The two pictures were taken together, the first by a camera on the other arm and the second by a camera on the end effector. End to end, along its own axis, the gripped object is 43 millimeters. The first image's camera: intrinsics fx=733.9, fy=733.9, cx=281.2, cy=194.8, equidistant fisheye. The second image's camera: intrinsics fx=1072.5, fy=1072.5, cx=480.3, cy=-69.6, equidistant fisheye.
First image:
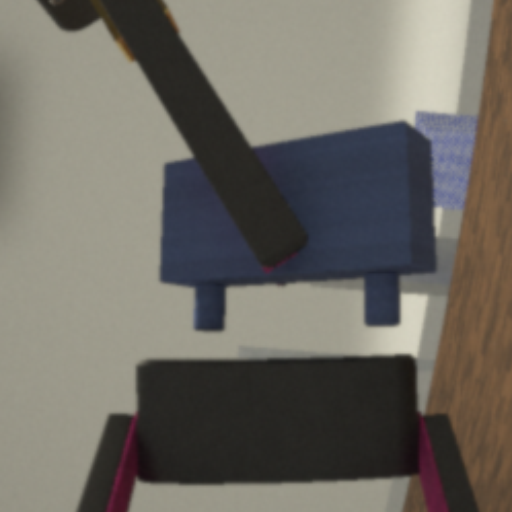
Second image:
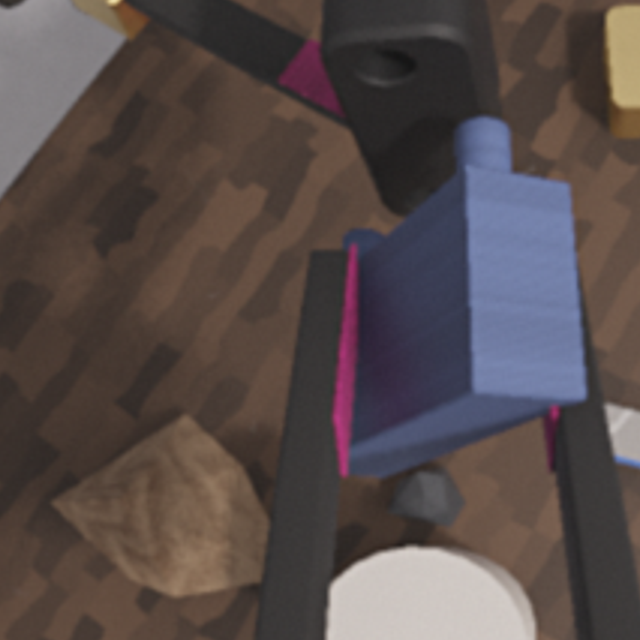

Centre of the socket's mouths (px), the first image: (275, 358)
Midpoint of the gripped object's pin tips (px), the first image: (290, 329)
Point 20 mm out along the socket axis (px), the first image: (273, 272)
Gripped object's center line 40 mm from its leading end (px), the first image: (290, 162)
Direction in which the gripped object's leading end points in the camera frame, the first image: [-0.01, 0.97, -0.23]
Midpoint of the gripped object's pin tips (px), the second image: (416, 187)
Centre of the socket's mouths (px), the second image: (410, 142)
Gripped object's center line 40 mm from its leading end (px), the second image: (419, 424)
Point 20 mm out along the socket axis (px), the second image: (410, 253)
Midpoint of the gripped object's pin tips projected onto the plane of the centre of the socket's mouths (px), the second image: (416, 151)
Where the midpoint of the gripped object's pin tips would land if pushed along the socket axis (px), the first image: (290, 358)

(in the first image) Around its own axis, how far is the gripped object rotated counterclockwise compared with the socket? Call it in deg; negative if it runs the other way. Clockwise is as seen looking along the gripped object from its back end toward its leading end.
-33

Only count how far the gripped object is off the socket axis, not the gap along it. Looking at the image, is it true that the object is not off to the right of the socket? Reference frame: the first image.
No

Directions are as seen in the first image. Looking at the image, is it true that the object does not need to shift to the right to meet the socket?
Yes

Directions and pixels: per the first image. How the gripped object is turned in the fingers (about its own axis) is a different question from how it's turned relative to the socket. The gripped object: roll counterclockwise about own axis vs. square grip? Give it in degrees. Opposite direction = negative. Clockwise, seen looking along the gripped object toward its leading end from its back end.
-26
